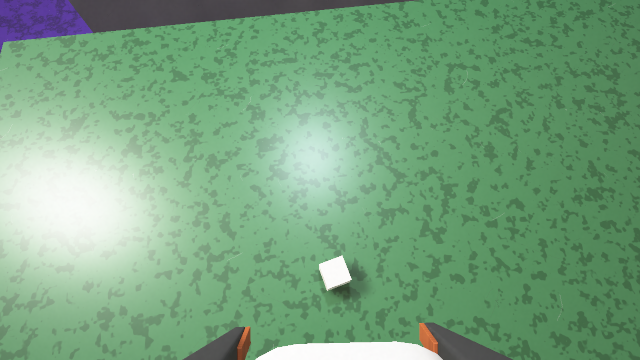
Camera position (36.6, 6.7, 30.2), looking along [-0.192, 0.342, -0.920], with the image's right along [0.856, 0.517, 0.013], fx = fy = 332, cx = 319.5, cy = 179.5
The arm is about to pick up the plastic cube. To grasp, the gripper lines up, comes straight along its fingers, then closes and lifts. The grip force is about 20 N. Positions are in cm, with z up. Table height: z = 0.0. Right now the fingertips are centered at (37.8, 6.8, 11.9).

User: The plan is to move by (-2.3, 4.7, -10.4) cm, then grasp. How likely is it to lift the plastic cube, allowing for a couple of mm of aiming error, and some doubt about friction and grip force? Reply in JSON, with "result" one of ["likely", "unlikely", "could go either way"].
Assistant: {"result": "likely"}
